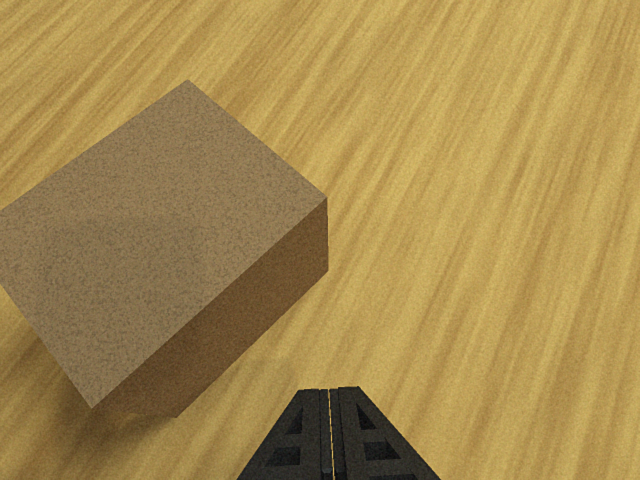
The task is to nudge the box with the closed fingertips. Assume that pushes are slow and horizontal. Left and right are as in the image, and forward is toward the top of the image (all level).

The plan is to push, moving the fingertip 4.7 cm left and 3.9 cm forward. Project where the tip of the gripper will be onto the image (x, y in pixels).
[157, 257]

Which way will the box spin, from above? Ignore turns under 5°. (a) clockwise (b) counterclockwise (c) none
a
